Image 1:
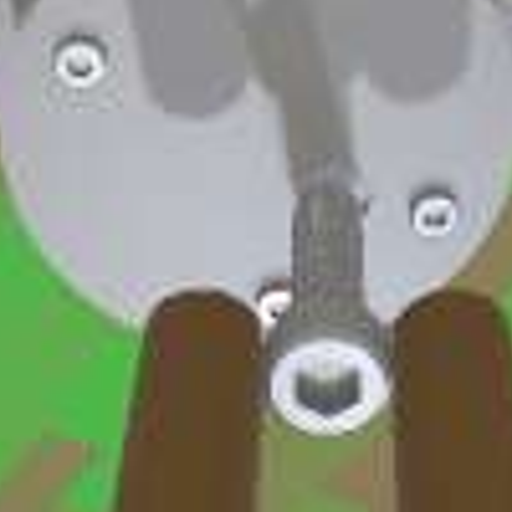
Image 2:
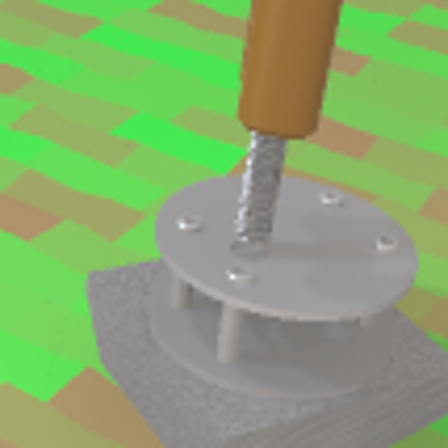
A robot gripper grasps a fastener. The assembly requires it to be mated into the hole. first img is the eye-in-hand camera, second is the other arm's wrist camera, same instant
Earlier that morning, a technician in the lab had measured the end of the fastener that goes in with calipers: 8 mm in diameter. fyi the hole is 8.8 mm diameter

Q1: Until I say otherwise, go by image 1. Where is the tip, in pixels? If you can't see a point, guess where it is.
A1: [327, 210]

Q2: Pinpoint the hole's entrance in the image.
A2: [332, 198]

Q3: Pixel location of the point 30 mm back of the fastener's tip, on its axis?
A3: [327, 354]

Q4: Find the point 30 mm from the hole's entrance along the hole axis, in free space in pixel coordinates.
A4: [356, 342]

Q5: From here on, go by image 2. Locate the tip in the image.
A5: [252, 236]

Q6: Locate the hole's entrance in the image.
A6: [250, 250]

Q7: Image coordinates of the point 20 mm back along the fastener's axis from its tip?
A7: [267, 151]

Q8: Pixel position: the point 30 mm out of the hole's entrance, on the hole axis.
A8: [270, 124]

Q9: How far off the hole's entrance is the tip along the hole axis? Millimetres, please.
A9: 2.9 mm

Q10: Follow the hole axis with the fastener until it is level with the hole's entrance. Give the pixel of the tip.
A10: [250, 248]

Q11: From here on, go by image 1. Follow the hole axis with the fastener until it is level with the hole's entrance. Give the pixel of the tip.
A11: [325, 198]

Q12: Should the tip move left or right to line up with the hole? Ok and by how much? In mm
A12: Right, 0.8 mm

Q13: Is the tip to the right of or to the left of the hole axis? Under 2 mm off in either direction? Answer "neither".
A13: neither

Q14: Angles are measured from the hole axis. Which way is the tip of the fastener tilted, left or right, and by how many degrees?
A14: Right, 4.3 degrees

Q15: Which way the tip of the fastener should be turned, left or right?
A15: It should be turned to the left.

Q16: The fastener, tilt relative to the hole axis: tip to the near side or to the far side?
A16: Far side

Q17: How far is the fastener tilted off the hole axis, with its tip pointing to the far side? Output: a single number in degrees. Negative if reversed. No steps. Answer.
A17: 1.7

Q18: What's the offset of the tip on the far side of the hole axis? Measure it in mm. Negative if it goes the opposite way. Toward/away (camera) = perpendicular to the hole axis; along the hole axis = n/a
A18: -0.1

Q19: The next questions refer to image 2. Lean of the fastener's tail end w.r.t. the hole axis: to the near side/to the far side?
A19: Far side
